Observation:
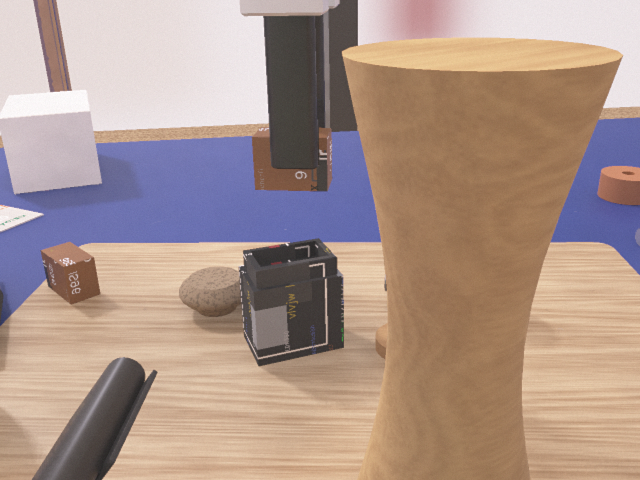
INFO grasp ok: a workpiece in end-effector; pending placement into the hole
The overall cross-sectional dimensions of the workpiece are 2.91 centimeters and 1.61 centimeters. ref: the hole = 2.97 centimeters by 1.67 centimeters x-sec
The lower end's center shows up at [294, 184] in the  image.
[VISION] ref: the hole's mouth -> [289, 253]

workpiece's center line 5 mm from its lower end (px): [294, 172]
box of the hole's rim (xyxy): [250, 240, 328, 266]
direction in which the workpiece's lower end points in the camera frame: [0.02, 0.92, 0.39]
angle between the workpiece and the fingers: 0°
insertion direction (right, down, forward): [0.02, 0.92, 0.39]
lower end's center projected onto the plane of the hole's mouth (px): [297, 253]
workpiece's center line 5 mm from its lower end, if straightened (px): [294, 172]
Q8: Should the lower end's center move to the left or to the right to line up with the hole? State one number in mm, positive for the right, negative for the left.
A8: -3.3
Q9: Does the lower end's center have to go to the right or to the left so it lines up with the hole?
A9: left
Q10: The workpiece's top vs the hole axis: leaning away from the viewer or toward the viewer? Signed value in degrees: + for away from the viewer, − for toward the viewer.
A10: 0
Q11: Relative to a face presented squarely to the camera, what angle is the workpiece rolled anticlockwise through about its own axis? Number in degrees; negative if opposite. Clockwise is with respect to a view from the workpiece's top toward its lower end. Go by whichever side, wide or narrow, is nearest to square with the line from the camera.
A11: -10
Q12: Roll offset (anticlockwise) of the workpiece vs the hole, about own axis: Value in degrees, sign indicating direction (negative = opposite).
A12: -28
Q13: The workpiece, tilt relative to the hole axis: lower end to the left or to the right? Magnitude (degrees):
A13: 0°
